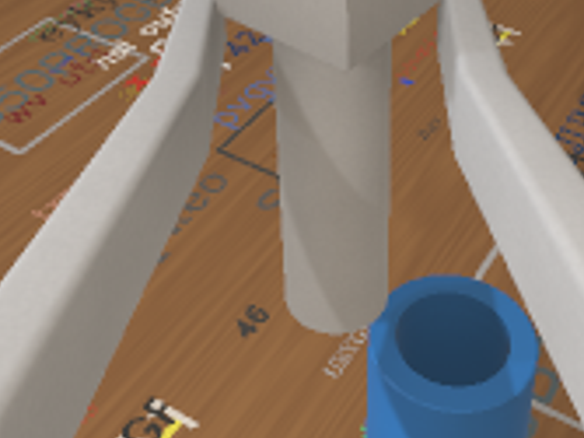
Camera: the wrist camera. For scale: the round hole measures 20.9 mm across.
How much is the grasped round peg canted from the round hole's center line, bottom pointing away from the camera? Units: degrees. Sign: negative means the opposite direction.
0
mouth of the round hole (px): [452, 337]
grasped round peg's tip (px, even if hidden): [336, 299]
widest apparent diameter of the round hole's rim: 117 px
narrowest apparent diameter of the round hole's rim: 92 px
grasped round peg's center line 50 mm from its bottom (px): [332, 69]
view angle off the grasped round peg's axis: 42°
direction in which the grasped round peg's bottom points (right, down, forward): [0.02, 0.88, 0.48]
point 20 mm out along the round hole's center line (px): [459, 256]
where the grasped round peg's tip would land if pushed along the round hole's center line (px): [336, 334]
